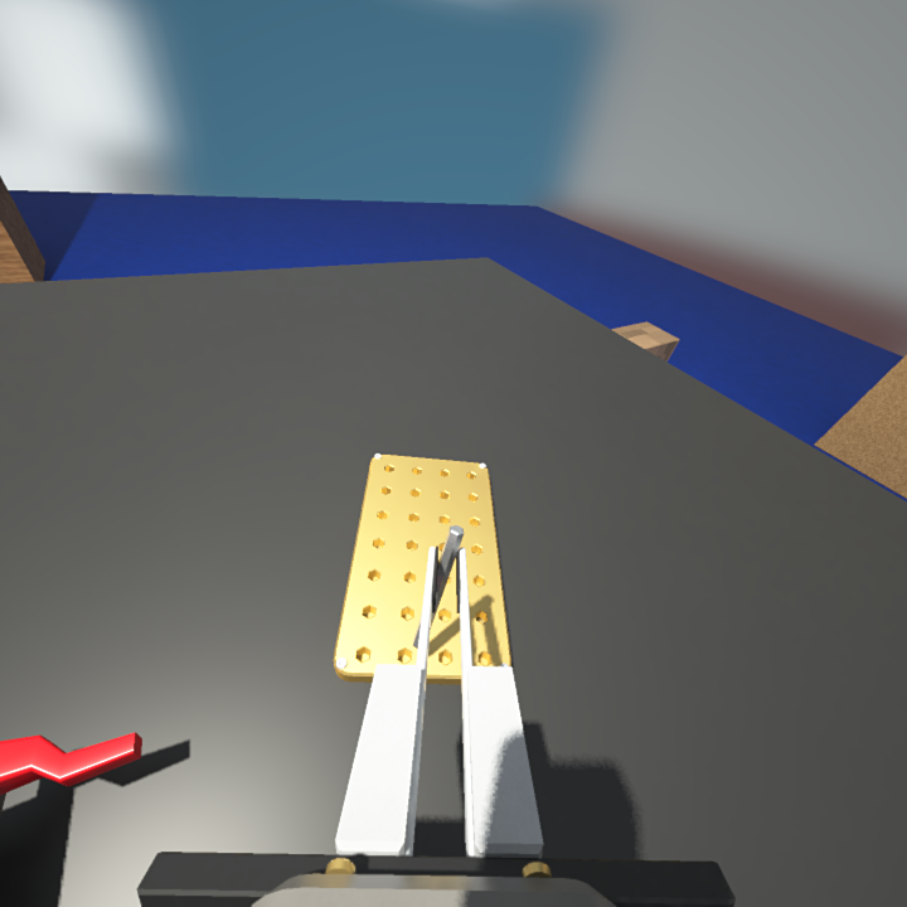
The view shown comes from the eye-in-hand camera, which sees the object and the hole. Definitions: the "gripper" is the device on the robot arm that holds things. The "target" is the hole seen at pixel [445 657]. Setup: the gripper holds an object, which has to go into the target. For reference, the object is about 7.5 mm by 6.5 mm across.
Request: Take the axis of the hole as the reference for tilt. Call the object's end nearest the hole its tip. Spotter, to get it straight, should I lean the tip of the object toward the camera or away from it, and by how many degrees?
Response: Away from the camera, 18°

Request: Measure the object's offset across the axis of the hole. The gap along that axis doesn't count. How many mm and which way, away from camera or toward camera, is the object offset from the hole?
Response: 4.3 mm toward the camera.

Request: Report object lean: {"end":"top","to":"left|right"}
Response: {"end":"top","to":"right"}

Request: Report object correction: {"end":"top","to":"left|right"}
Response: {"end":"top","to":"left"}

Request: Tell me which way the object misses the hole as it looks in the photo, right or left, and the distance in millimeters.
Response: Left, 16.6 millimeters
